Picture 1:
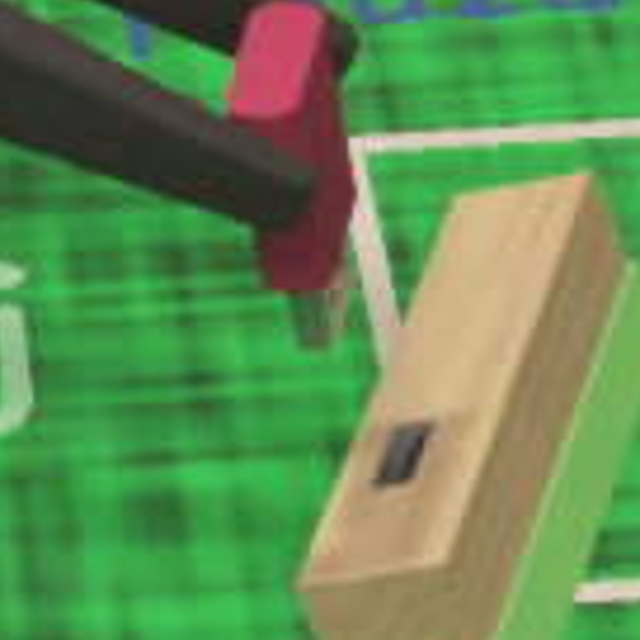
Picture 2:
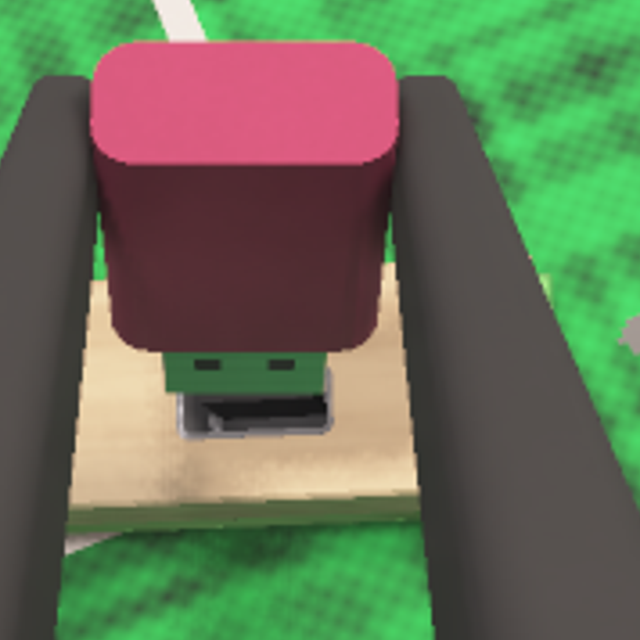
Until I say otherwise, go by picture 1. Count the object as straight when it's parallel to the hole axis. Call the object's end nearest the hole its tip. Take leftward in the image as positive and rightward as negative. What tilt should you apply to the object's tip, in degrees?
-8.6°

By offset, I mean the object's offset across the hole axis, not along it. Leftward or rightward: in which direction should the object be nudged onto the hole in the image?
Rightward

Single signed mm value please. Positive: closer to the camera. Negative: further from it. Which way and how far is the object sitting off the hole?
2.5

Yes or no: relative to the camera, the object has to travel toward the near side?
No

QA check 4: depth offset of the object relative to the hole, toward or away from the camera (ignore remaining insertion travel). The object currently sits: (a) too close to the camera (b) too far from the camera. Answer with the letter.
a

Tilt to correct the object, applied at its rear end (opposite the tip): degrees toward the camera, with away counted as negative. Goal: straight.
-15.6°
